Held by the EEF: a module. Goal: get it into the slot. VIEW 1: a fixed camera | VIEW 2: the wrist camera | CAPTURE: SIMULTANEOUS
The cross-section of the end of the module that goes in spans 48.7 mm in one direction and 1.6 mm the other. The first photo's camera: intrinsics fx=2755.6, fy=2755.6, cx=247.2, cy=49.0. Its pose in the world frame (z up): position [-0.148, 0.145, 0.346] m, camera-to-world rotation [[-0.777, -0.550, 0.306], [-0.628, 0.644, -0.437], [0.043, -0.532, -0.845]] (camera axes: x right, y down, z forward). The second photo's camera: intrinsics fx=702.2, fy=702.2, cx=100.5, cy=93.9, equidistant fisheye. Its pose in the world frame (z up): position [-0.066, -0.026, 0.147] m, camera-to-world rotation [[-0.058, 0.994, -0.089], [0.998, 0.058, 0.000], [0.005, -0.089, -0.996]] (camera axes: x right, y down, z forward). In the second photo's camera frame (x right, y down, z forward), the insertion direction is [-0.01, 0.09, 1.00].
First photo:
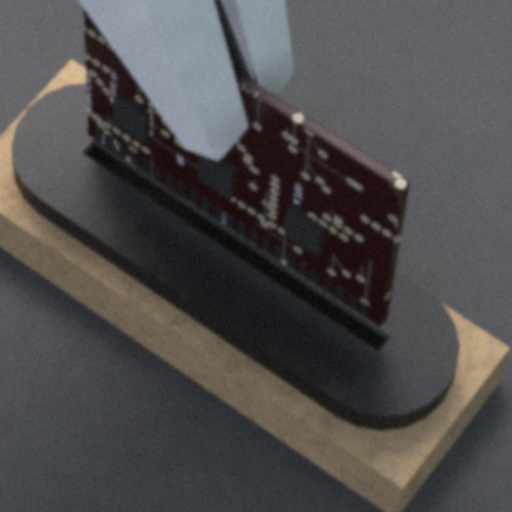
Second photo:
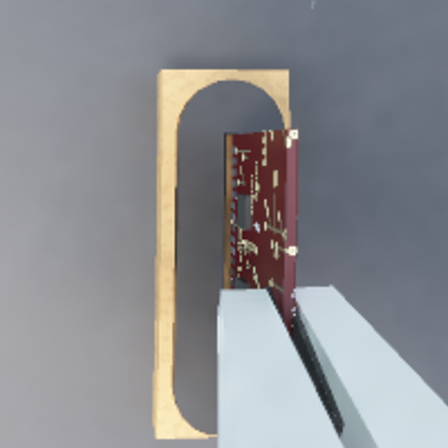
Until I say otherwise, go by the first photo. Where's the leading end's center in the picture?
(234, 226)
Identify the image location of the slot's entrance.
(233, 243)
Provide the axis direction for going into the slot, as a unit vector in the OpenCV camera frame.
[-0.04, 0.53, 0.85]
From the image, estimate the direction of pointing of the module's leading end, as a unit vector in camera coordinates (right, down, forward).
[-0.03, 0.54, 0.84]
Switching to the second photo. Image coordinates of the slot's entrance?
(229, 263)
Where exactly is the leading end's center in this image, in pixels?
(234, 268)
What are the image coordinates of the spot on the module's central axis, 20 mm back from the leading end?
(259, 289)
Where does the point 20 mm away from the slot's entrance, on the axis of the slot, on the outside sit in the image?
(252, 282)
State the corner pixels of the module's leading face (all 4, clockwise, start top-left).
(231, 137), (240, 137), (233, 390), (225, 391)
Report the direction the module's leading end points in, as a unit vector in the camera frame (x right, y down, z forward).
[-0.01, 0.08, 1.00]
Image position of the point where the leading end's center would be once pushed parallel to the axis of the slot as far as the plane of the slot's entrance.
(229, 264)
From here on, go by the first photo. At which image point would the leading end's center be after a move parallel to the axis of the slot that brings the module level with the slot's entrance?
(233, 242)
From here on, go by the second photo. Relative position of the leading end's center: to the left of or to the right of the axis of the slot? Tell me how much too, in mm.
0 mm
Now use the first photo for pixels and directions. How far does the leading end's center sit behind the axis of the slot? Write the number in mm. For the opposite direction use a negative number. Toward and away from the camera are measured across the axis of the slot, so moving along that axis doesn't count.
0
